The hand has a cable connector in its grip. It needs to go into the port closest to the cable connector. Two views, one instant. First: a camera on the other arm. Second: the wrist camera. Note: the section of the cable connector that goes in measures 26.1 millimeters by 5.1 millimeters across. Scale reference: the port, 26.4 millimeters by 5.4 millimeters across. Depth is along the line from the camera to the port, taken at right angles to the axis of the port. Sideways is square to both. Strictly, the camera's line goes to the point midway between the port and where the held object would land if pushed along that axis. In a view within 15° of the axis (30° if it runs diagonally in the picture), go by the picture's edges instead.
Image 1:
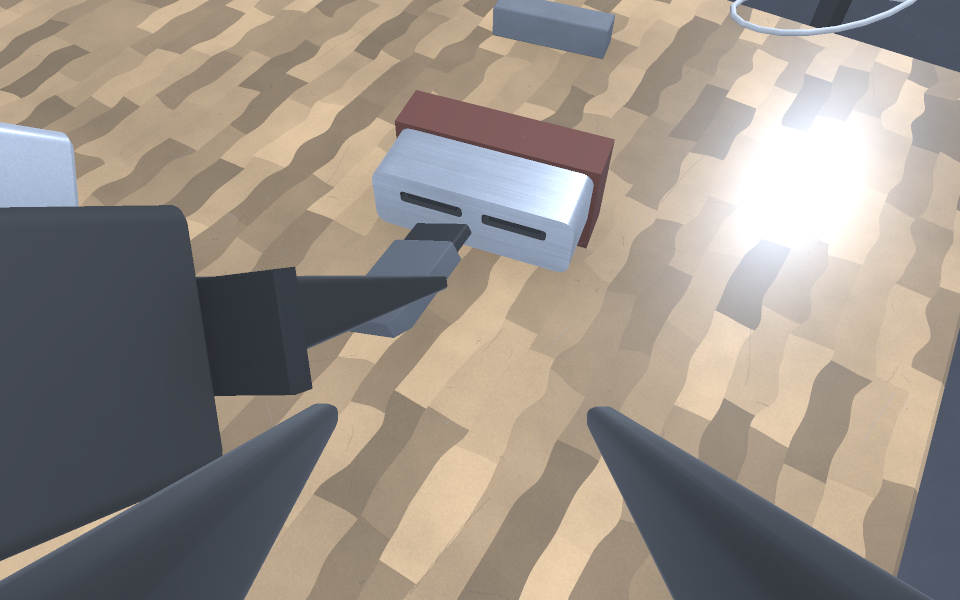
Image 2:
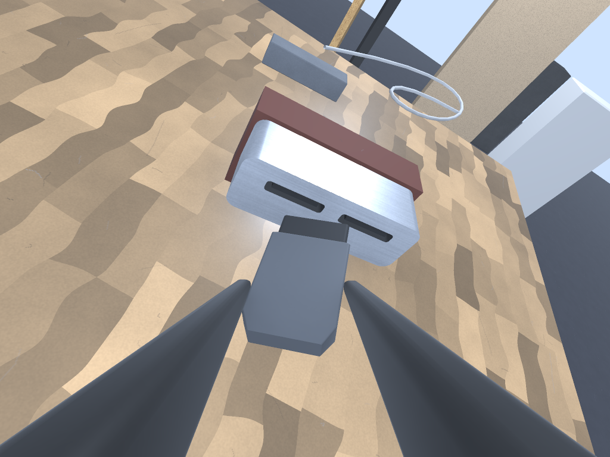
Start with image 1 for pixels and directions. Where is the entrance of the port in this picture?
[430, 204]

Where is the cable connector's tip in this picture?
[443, 228]

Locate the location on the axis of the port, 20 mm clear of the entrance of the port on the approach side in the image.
[410, 239]

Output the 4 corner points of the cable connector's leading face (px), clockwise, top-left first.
[415, 222], [467, 223], [472, 233], [420, 232]

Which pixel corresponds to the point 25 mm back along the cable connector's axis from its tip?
[409, 272]

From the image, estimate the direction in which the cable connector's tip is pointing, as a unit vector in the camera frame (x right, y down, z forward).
[0.47, -0.70, 0.54]

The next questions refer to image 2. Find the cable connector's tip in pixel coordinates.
[316, 224]

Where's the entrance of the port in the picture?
[294, 197]

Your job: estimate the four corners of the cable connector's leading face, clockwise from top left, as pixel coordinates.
[284, 214], [349, 224], [348, 233], [284, 223]

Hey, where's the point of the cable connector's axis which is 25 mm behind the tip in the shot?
[303, 271]

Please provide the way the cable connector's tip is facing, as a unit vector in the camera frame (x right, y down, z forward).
[0.20, -0.66, 0.73]

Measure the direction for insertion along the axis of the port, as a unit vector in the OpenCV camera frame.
[0.08, -0.72, 0.69]

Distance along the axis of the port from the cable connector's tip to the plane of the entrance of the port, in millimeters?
11.2 mm

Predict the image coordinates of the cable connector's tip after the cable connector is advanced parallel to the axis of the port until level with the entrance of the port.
[318, 204]

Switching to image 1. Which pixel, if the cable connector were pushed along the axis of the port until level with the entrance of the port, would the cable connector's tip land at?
[454, 208]

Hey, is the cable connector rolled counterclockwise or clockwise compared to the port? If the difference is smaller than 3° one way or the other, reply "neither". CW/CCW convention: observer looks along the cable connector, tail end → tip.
counterclockwise

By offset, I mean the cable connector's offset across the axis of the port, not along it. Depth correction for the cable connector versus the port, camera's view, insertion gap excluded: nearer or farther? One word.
farther

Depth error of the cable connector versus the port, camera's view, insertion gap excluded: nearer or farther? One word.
nearer

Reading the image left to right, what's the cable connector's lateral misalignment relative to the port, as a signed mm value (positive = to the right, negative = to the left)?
+8.9 mm

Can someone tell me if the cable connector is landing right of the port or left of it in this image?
It's landing right of it.

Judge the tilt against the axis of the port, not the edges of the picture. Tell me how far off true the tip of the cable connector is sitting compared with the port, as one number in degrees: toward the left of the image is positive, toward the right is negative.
-7°

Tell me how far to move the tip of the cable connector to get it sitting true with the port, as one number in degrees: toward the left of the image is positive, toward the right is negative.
7°
